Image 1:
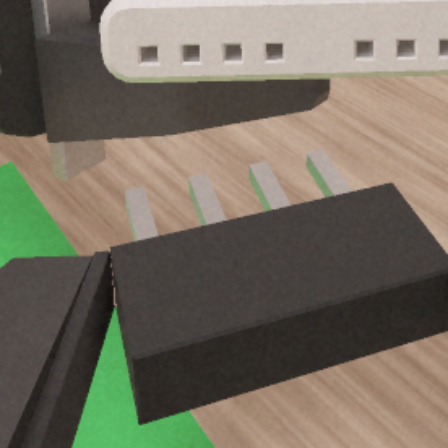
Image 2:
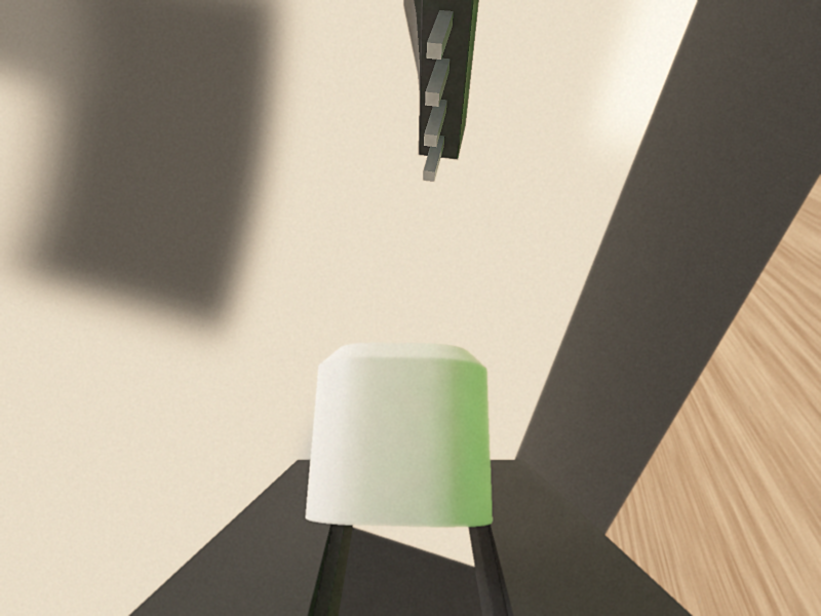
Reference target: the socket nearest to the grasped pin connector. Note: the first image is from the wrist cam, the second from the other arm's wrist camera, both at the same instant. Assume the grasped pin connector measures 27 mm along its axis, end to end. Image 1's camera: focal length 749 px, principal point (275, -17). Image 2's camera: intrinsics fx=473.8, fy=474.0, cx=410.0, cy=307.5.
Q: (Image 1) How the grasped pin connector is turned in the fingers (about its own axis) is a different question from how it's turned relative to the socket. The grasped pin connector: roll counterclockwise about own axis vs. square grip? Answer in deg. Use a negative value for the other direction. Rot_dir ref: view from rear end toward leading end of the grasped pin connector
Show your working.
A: Across its leading end, its midline runs from (125, 198) to (323, 156)
Square in the fingers, that would run from (125, 200) to (323, 154)
So it's rolled about 2° clockwise
=> -2
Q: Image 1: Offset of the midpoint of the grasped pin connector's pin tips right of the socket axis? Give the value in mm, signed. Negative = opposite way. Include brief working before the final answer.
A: Leading end at (228, 176), socket at (211, 54)
Gap along the axis ≈ 47.5 mm
Pushed straight in, it lands at (241, 54)
Its miss has a component of 29.4 px right
Scale that way ≈ 5.26 px/mm
Offset = 29.4 / 5.26 = 5.6 mm
=> 5.6
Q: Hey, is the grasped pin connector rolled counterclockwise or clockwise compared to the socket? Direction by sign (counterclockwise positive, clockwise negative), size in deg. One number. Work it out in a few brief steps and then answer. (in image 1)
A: Across its leading end, its midline runs from (125, 198) to (323, 156)
Matched to the socket, that would run from (125, 198) to (323, 156)
So it's rolled about 0°
=> 0
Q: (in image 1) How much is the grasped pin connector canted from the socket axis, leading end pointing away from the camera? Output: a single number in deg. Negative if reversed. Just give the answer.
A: -6
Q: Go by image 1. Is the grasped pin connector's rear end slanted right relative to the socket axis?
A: yes
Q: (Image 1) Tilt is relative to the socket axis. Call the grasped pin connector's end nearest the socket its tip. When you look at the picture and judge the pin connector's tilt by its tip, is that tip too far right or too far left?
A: The tip is too far left.
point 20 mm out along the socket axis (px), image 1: (202, 94)
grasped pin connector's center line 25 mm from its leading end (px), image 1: (297, 326)
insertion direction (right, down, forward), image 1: [-0.01, -0.24, 0.97]
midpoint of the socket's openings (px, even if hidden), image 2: (427, 379)
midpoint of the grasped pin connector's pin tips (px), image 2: (431, 120)
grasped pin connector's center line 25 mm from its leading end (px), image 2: (451, 56)
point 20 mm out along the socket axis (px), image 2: (428, 245)
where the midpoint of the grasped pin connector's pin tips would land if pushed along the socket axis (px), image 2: (428, 386)
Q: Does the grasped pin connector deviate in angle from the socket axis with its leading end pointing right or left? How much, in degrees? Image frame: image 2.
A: left, 9°
